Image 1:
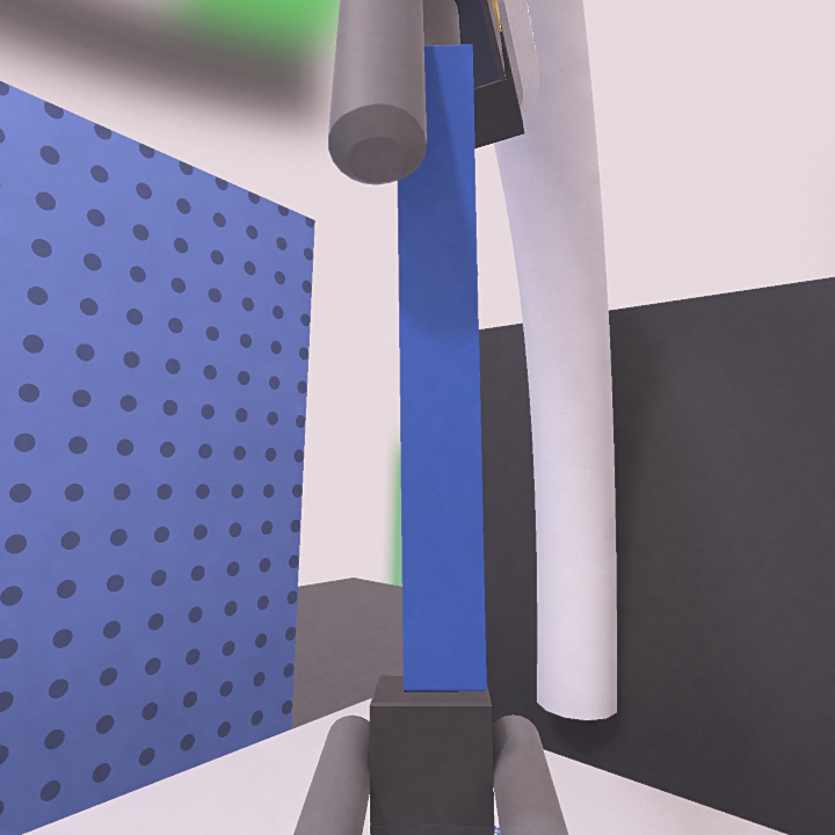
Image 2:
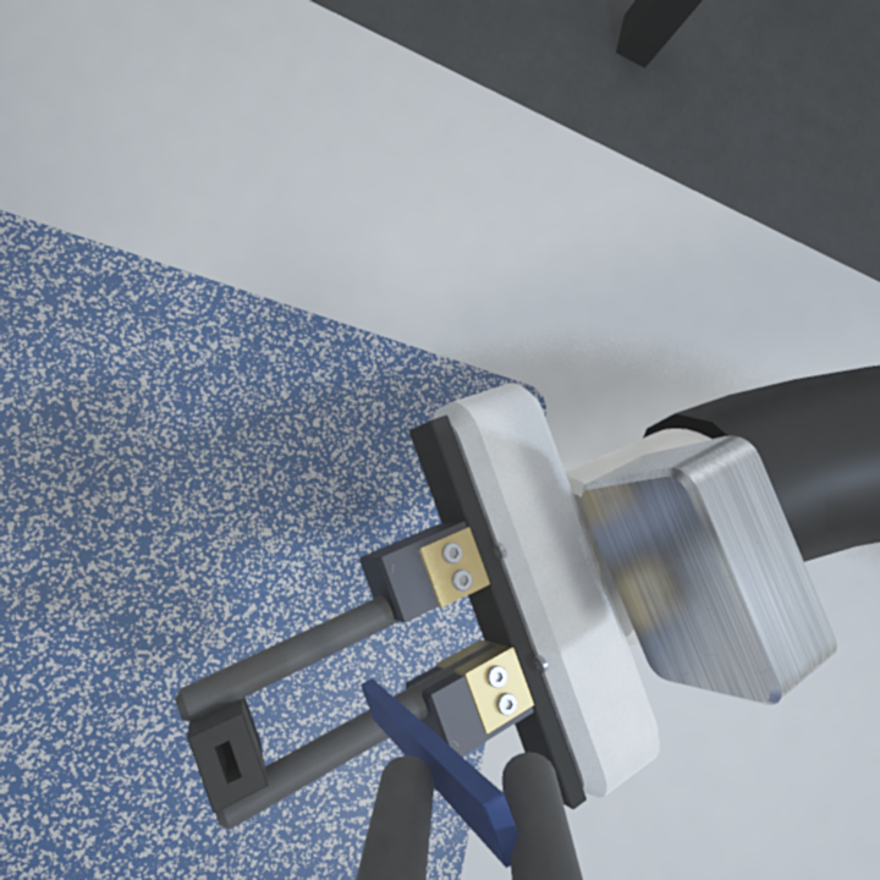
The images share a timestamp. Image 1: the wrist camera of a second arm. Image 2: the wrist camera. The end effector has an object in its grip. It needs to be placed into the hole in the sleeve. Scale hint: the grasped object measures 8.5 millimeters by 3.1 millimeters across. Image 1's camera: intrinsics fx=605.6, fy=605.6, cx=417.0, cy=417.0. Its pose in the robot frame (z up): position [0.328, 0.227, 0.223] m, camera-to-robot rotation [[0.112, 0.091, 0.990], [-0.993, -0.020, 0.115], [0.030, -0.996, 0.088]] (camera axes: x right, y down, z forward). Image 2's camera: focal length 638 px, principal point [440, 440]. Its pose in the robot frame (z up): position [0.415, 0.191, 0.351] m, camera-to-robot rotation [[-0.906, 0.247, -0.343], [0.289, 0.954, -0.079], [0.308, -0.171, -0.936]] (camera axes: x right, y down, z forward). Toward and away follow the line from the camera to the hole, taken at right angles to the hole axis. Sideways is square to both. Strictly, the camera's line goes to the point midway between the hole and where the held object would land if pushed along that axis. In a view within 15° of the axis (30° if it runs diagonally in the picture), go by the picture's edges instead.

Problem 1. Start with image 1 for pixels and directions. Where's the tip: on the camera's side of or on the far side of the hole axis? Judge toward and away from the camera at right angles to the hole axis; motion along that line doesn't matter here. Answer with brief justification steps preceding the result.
Image 1: tip at [444, 686], hole at [431, 688]
Image 2: tip at [372, 698], hole at [228, 762]
Let g be the gap along the axis, d the offset away from image 1's camera, and s the offset to the right in image 1
s ≈ 1.7 mm
In image 1 it looks 0.2 mm out along the axis: 0.95 g + 0.32 d = 0.2
In image 2 it looks 31.3 mm across the axis (right is positive): -0.95 d - 0.31 s = 31.3
Solving: g = 11.5 mm, d = -33.5 mm
Final answer: Camera's side
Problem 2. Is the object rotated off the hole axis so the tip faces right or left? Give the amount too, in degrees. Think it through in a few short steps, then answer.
Tip at [444, 686]
50 mm back along its center line: [436, 220]
If it were straight, that would be at [436, 224]
The difference has a component of 0.4 px right
At about 9.0 px/mm, that's 0.4 / 9.0 = 0.0 mm
Its tail end leans asin(0.0 / 50) = 0° that way
Final answer: 0°
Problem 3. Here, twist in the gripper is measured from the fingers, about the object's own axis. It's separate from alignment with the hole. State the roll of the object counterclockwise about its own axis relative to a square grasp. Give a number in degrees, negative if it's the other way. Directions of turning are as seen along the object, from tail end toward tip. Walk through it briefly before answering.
Across its tip, its midline runs from [404, 686] to [485, 686]
Square in the fingers, that would run from [407, 681] to [484, 691]
So it's rolled about 19° counterclockwise
Final answer: 19
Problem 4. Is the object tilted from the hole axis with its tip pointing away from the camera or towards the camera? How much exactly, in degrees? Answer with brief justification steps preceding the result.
If it were straight, the object would be seen about 71° from end-on
It's seen about 70° from end-on
Its tail end leans 71 - 70 = 1° towards the camera, so its tip points away from the camera
Final answer: 1° away
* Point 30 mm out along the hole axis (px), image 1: [428, 496]
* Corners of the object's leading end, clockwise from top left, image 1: [404, 681], [484, 681], [486, 691], [403, 692]
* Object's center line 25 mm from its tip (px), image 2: [404, 730]
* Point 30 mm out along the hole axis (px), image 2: [229, 819]
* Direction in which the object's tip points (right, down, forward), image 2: [-0.34, 0.14, 0.93]
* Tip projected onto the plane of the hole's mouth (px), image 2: [362, 686]
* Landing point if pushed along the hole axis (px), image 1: [446, 803]
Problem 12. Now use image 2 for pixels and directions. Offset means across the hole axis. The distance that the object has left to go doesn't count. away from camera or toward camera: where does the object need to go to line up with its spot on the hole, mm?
away from camera, 1.4 mm
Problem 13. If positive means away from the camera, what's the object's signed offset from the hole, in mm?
-1.4 mm
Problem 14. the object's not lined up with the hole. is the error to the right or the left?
to the right
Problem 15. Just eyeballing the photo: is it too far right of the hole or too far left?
It's too far right.
